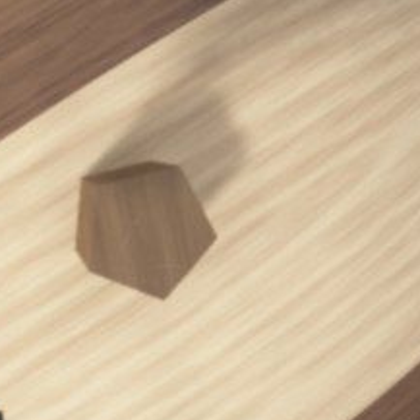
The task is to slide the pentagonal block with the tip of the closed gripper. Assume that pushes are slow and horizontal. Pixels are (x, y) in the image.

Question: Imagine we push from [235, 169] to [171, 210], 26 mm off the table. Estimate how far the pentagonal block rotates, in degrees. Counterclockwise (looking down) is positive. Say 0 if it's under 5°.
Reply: 0

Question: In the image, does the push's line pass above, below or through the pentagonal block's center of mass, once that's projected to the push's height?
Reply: Through it

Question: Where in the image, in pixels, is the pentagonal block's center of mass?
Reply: [137, 224]

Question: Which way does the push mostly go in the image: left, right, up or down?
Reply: left
